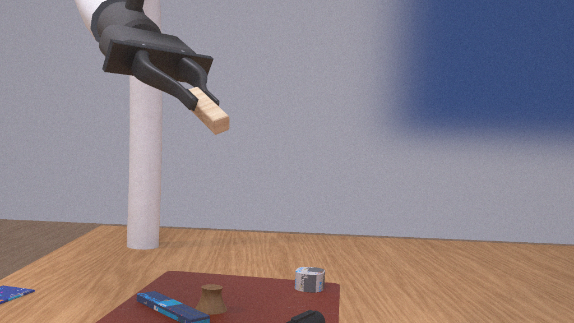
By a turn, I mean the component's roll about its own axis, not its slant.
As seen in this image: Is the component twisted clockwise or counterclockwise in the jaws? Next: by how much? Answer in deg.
counterclockwise, 25 deg
